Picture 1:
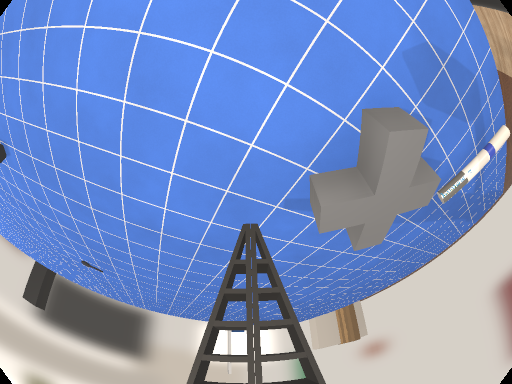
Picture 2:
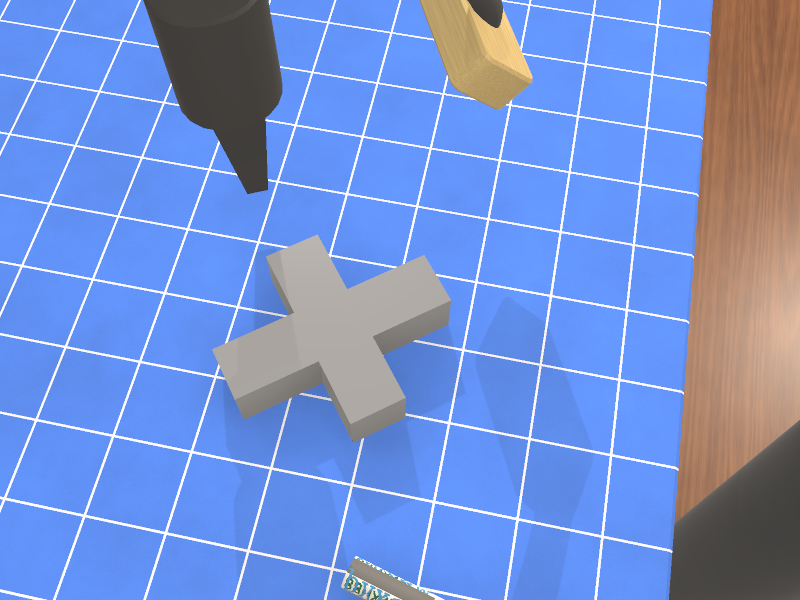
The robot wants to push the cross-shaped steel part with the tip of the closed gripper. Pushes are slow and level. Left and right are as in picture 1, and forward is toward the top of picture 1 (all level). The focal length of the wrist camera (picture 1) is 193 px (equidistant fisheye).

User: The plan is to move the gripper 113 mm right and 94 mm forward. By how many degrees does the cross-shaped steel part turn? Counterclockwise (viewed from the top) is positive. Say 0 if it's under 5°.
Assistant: -38

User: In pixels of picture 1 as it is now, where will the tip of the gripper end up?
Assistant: (443, 113)
